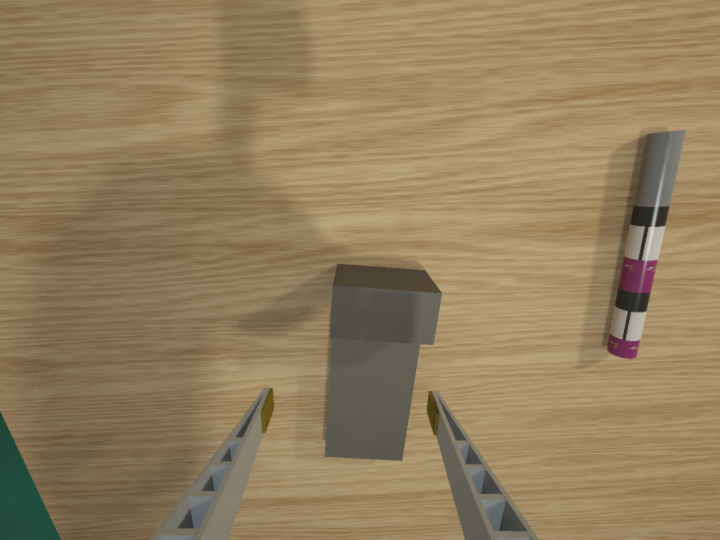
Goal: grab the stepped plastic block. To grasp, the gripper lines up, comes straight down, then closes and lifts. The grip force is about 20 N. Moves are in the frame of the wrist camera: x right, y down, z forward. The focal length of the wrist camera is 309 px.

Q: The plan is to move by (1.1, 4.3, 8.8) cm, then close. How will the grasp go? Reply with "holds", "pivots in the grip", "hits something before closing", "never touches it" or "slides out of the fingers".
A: holds

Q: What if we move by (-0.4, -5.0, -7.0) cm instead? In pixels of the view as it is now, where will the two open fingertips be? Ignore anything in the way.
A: (167, 302) and (480, 308)

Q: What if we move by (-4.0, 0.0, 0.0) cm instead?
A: (184, 398) and (339, 400)

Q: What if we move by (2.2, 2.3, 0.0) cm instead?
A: (323, 449) and (476, 451)

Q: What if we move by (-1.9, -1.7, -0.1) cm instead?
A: (230, 360) and (384, 363)
